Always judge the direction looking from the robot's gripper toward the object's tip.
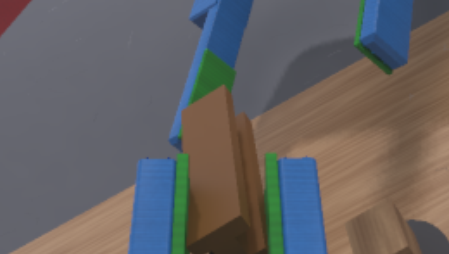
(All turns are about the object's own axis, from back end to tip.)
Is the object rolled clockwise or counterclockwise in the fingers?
counterclockwise

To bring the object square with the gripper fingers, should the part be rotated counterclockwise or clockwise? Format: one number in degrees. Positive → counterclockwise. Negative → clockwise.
-32
